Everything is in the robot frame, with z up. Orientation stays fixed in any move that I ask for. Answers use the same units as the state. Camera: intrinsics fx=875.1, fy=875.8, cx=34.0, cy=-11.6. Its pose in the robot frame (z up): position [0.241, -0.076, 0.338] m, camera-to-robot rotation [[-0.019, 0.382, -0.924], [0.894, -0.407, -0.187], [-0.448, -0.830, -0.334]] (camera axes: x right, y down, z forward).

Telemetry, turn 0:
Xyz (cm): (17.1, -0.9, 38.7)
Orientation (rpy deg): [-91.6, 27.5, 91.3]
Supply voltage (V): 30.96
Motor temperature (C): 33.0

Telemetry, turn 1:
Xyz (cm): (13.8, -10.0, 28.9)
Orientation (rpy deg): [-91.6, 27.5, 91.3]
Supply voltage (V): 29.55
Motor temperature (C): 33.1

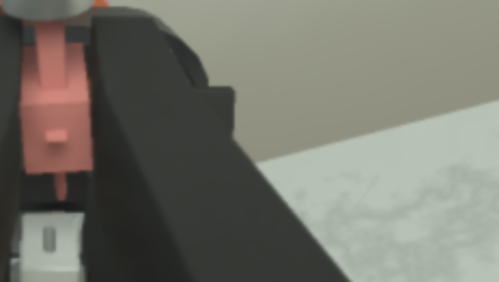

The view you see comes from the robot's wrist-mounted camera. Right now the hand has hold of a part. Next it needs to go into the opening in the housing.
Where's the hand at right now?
(13.8, -10.0, 28.9)

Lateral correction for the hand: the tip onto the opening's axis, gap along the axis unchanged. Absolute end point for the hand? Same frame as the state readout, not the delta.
(14.0, -10.1, 29.0)

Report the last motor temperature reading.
33.1 C
